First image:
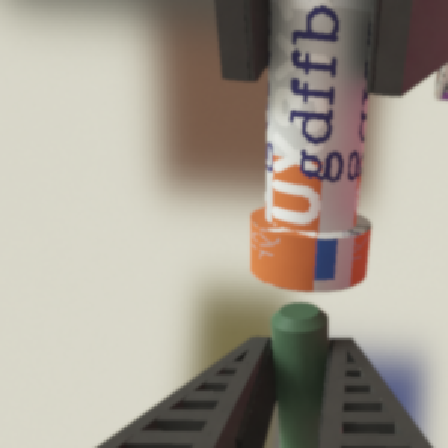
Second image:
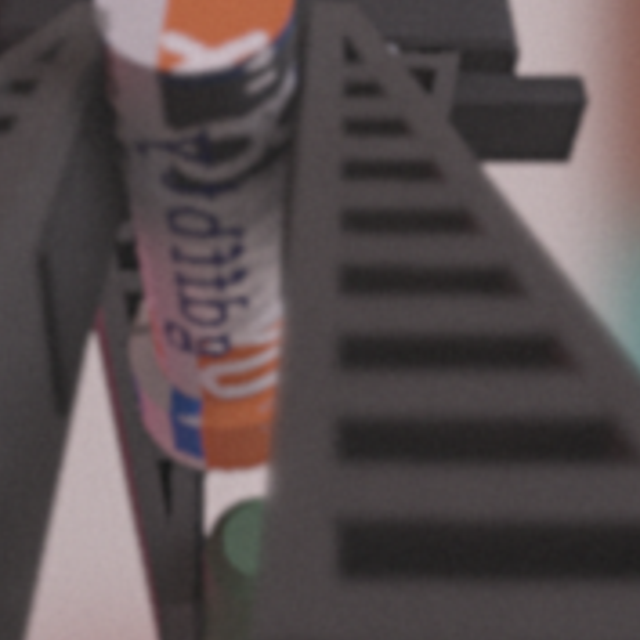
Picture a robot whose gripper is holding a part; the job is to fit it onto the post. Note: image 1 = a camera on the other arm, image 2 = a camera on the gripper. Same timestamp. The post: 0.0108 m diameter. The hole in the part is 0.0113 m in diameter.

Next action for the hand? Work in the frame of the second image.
Tilt the part's back end 4.6° to the right and 2.3° away from the viewer, pivoting on its leading end. Move the part 0.3 cm to the right and 0.9 cm toward the viewer. Then push it straight on.
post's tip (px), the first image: (299, 310)
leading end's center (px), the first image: (308, 270)
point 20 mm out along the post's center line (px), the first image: (294, 202)
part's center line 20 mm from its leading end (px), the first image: (316, 137)
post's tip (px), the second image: (261, 538)
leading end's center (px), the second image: (235, 384)
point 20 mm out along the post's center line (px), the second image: (270, 425)
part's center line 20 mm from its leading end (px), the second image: (222, 259)
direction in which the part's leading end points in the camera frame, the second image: [-0.01, 0.72, 0.69]
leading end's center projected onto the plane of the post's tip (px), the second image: (232, 449)
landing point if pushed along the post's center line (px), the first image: (311, 335)
